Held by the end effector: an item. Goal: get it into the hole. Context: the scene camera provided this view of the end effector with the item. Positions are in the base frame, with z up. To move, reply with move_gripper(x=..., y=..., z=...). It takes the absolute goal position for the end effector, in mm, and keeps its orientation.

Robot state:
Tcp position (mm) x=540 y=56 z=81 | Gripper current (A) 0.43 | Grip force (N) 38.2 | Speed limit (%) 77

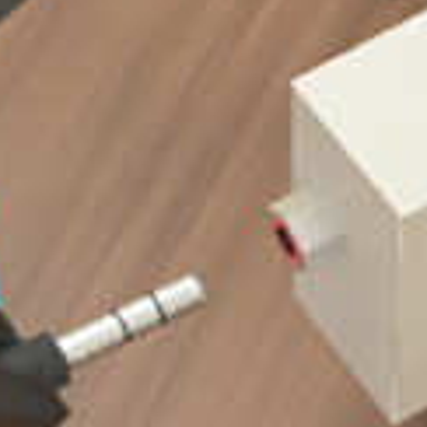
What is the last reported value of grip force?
38.2 N
